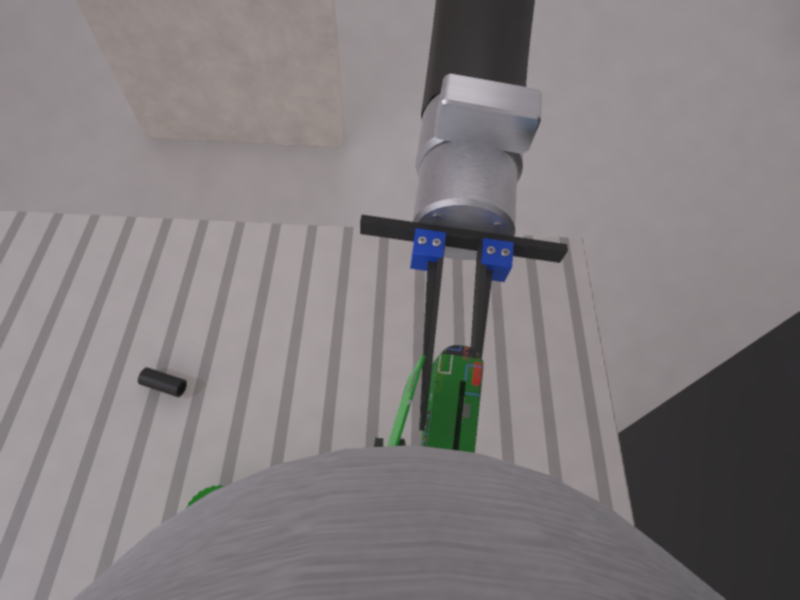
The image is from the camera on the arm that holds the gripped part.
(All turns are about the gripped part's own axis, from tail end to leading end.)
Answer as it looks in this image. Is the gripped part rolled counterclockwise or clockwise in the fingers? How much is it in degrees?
Clockwise, 15.2°
